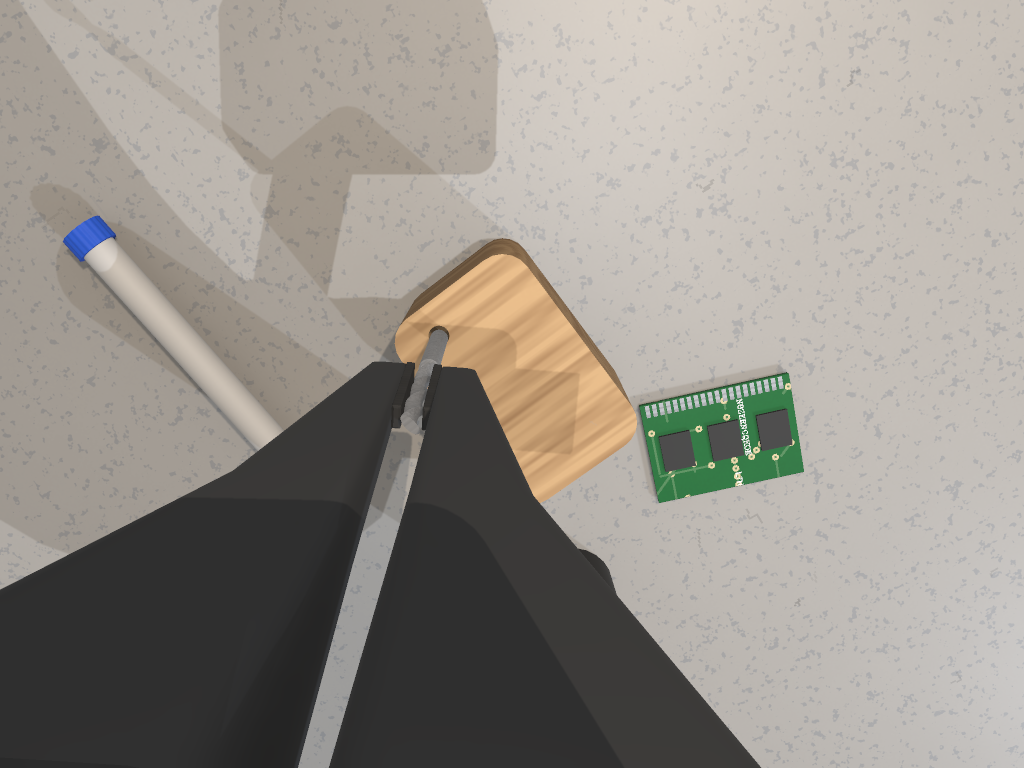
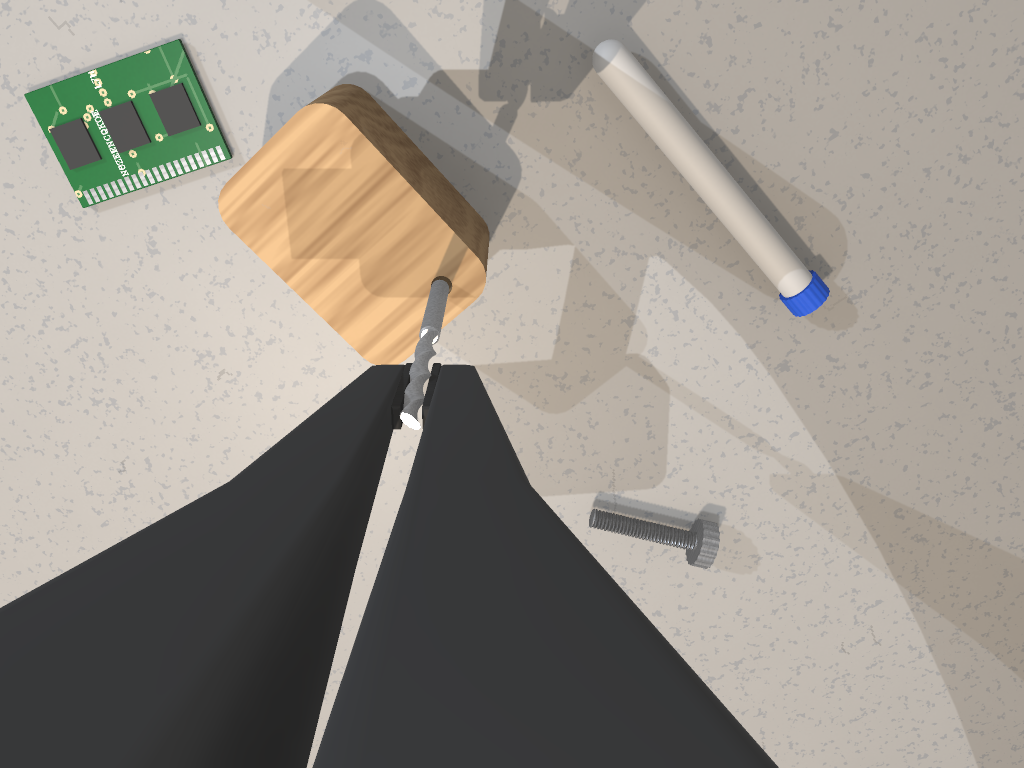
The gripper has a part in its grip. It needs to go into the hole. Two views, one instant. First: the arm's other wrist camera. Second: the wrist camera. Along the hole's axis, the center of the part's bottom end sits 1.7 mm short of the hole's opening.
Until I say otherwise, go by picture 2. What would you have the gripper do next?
It's lined up and straight, so push it straight in.
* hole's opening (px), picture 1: [438, 335]
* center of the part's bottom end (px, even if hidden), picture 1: [439, 338]
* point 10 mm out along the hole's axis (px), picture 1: [435, 344]
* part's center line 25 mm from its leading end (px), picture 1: [430, 362]
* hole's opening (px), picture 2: [441, 286]
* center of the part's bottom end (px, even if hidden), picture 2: [440, 287]
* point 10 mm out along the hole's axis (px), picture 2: [438, 300]
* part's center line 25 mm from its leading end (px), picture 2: [431, 326]
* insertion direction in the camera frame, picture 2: [0.00, -0.42, 0.91]
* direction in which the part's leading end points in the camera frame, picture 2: [0.00, -0.42, 0.91]
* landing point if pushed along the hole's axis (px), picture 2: [440, 285]
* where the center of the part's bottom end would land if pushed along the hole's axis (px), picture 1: [439, 336]

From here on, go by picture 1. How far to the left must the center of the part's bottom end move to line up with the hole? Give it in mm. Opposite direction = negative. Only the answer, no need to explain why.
0.2

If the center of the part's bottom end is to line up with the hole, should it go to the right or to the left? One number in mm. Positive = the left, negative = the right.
0.2
